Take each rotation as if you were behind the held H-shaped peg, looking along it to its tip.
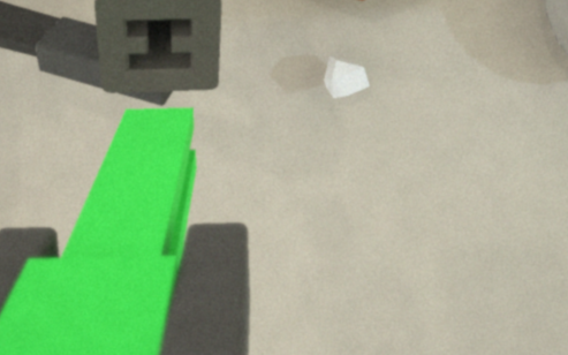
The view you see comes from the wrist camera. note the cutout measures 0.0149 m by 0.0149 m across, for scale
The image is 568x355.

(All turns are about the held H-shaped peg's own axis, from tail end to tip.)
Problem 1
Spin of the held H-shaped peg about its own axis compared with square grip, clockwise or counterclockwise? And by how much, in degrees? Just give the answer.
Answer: 0°
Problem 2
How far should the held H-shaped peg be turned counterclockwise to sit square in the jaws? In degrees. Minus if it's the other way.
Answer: 0
